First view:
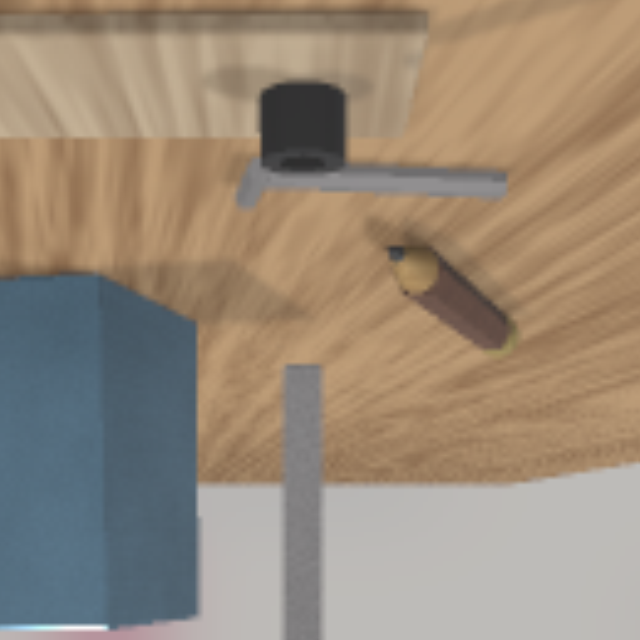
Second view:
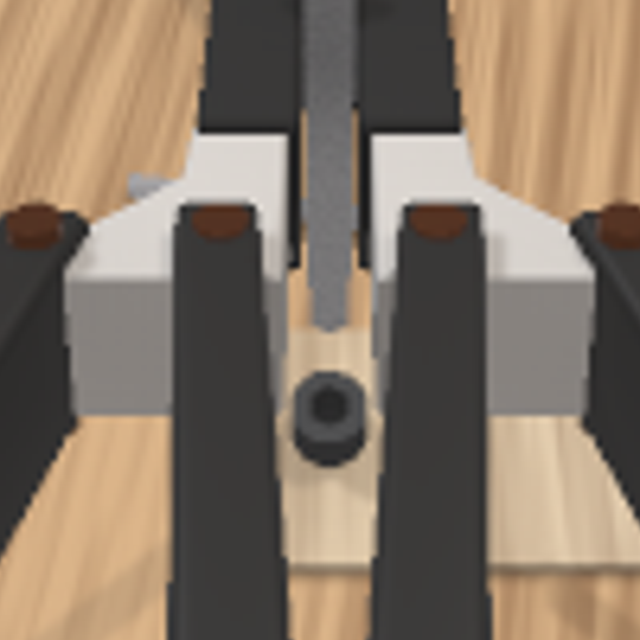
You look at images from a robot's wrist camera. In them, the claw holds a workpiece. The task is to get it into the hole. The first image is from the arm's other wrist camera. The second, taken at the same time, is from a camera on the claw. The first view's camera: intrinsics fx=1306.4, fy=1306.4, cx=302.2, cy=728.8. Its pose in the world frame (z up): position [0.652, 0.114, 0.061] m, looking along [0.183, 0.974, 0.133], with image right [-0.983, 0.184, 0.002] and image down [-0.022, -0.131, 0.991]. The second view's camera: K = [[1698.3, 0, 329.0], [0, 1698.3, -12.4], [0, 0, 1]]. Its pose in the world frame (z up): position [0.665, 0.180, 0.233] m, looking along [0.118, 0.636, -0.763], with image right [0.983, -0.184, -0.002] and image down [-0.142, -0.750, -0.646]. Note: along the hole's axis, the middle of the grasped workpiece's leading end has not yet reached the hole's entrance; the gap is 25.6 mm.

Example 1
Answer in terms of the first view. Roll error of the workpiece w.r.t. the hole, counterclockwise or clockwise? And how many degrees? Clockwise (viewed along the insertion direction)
Unclear from this view: probably between 31 degrees clockwise and 7 degrees counterclockwise. I'd look again from closer, or from another side.
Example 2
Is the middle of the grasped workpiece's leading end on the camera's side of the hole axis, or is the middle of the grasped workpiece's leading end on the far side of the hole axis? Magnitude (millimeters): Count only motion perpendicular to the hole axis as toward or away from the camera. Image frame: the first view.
Far side, 0.1 mm
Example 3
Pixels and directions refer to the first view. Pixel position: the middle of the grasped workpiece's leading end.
(302, 366)
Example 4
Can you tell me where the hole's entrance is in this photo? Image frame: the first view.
(303, 163)
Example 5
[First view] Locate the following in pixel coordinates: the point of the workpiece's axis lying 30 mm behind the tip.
(302, 595)
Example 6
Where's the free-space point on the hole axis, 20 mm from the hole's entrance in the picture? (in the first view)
(303, 322)
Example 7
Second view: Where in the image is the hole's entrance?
(329, 405)
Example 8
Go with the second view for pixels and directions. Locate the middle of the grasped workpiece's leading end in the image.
(329, 315)
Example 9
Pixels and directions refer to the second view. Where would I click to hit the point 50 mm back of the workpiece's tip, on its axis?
(329, 84)
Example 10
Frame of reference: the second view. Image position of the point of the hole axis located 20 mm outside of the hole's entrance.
(328, 336)
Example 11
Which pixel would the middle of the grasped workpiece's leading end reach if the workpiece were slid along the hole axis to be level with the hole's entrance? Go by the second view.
(329, 404)
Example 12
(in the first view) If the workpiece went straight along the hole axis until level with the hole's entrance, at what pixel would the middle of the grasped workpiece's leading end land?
(302, 163)
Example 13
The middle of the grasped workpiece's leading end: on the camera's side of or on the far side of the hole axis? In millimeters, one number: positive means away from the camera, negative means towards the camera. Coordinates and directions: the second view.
0.1
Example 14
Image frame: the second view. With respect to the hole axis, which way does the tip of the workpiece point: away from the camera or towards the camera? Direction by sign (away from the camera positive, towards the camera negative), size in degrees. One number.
0
